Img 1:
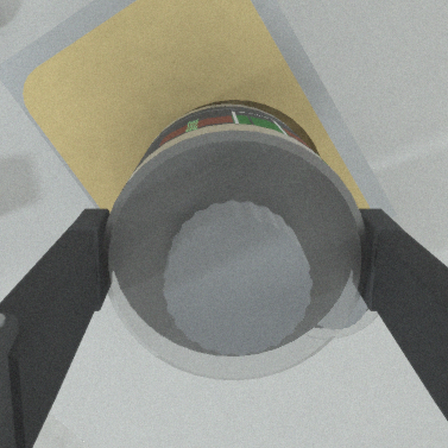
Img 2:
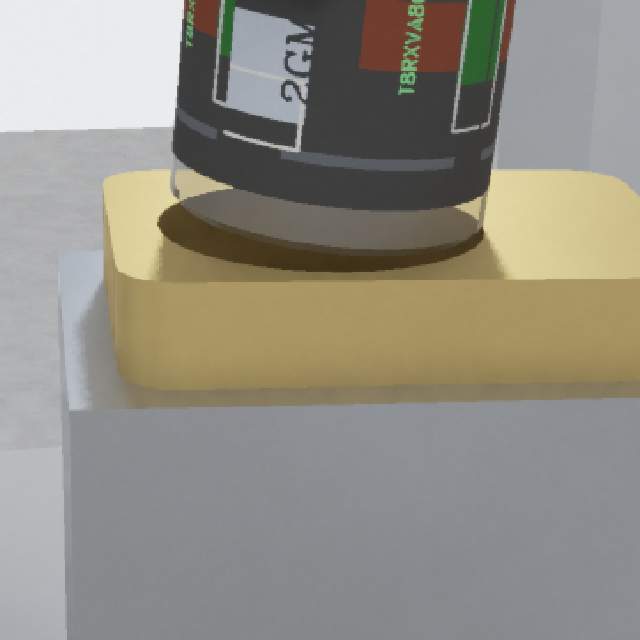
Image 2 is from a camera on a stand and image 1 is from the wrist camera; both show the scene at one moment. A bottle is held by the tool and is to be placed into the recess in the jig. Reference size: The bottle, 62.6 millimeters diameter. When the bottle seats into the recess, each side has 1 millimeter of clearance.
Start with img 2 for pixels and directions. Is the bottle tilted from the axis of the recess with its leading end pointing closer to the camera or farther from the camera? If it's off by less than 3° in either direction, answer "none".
none

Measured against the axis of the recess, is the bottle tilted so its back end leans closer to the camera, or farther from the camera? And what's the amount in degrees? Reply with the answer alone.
closer, 1°

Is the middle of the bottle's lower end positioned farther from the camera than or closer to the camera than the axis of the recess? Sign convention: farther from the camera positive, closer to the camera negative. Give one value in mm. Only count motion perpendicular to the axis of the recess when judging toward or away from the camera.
2.4

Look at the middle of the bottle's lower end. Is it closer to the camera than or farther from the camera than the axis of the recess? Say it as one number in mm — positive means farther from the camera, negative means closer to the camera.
2.4

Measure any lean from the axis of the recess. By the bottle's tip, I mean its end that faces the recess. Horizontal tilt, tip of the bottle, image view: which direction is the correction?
Right

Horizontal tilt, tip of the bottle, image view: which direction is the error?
Left

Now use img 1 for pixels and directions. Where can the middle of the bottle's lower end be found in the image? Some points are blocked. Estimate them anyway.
(226, 193)

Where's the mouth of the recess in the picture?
(233, 190)

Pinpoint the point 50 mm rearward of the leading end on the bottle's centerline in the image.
(232, 245)

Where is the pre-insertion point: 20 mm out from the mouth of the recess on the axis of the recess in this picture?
(237, 211)

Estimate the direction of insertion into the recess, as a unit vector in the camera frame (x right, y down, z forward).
[-0.02, -0.29, 0.96]

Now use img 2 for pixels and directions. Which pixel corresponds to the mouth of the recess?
(321, 224)

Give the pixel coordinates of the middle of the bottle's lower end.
(326, 208)

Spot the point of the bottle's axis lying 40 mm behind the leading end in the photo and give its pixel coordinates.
(349, 7)

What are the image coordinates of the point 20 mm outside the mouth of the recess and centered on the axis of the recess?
(324, 124)

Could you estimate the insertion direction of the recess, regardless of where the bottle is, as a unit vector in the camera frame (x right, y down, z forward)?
[-0.04, 0.92, 0.39]

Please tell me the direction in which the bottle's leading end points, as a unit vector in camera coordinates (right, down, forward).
[-0.13, 0.91, 0.40]

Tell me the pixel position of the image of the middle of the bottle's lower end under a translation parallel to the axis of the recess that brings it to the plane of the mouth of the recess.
(326, 221)

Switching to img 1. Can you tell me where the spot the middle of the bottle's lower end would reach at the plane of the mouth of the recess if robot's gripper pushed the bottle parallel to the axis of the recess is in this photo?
(226, 190)

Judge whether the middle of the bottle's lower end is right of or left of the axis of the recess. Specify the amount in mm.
left, 2.6 mm
